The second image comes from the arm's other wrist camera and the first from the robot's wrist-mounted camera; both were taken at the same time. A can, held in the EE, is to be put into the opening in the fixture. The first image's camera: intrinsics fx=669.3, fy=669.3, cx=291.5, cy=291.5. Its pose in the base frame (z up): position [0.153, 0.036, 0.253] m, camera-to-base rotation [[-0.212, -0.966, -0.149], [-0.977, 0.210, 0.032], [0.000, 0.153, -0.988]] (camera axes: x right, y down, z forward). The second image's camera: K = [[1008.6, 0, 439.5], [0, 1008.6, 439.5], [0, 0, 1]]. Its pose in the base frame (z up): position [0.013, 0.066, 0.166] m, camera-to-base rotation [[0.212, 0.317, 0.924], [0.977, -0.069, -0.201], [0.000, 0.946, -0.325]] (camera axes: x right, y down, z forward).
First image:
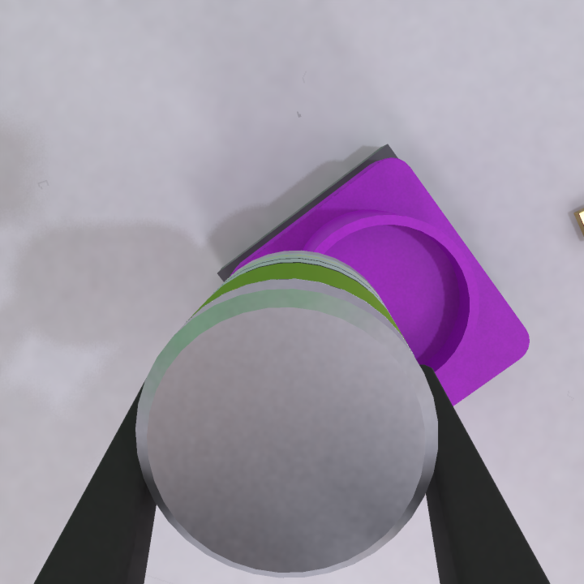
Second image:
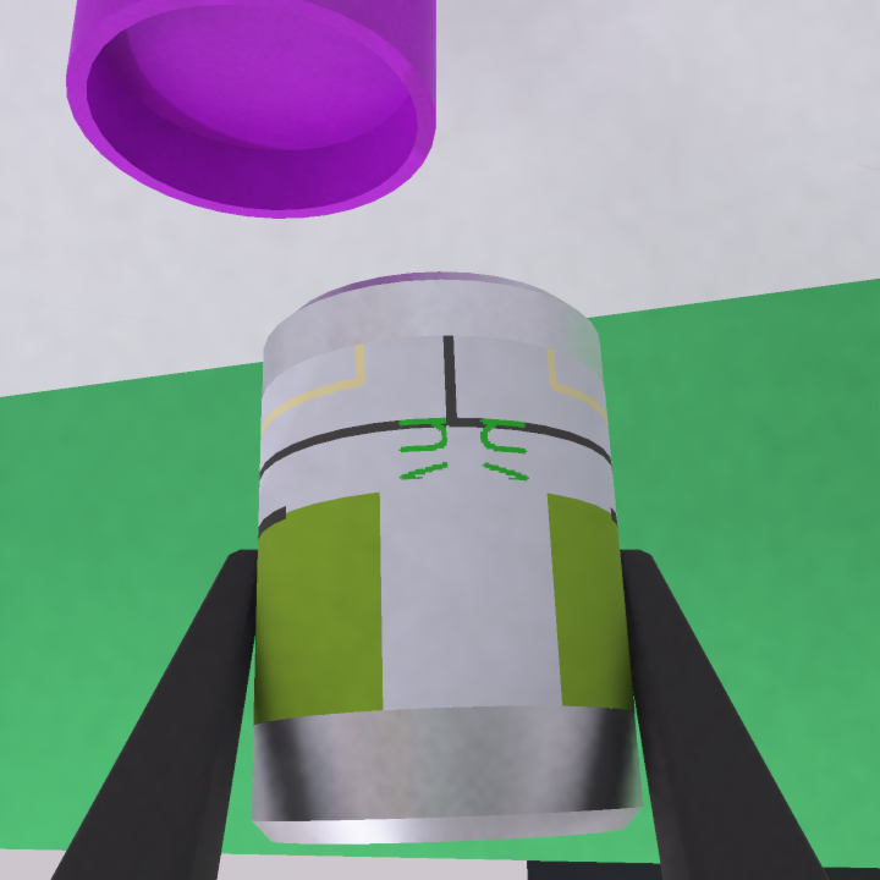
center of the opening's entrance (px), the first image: [386, 307]
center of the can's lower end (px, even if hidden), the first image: [296, 344]
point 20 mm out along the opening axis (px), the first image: [398, 323]
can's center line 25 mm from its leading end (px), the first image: [292, 378]
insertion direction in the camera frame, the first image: [0.00, -0.15, 0.99]
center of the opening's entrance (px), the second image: [256, 122]
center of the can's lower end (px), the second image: [431, 344]
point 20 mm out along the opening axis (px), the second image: [246, 256]
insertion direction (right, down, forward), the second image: [0.00, -0.95, 0.32]
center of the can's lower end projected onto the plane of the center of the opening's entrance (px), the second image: [432, 114]
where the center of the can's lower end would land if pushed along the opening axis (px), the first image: [295, 314]
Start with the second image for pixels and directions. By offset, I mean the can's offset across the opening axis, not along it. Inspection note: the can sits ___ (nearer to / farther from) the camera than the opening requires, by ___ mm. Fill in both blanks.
Nearer to, 4.5 mm
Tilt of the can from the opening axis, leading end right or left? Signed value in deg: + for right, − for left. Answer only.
-2
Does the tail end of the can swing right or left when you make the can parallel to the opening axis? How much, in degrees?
2 deg left
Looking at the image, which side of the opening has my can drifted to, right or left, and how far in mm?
Right, 23.0 mm
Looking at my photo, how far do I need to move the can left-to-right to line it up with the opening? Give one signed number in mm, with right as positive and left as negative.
-23.0 mm
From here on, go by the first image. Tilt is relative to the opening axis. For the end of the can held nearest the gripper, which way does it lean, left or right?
left
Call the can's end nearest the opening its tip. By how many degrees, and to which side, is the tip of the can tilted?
2° to the right
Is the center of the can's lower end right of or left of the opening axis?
left
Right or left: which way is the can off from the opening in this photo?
It's off to the left.
